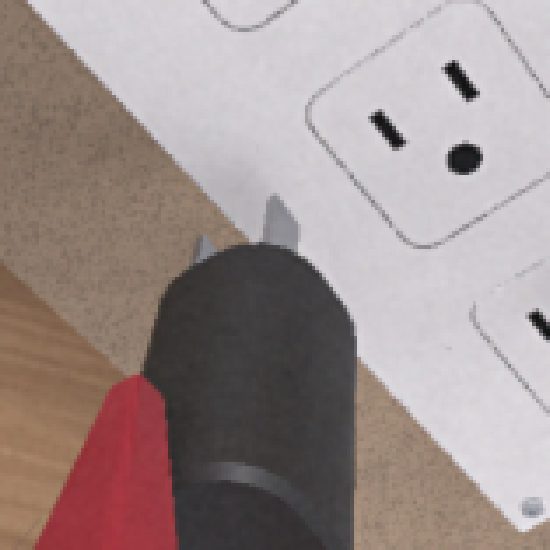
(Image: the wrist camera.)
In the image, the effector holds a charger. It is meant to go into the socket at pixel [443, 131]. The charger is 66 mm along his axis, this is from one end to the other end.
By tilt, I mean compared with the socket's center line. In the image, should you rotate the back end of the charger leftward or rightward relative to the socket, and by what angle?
Rightward, 5°

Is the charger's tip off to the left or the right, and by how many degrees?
The right, 5°

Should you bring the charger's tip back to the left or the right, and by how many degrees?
The left, 5°

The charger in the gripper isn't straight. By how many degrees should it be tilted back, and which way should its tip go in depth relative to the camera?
4°, tip toward the camera

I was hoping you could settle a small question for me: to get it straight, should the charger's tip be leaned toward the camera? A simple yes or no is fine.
Yes

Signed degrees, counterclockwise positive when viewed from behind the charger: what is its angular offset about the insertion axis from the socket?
-4

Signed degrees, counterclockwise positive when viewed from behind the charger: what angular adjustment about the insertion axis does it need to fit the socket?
+4

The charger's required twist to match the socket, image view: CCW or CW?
CCW

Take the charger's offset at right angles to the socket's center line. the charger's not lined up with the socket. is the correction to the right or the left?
to the right

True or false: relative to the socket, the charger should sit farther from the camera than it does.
False

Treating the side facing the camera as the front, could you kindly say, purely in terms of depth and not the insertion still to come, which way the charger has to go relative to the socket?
Toward the front
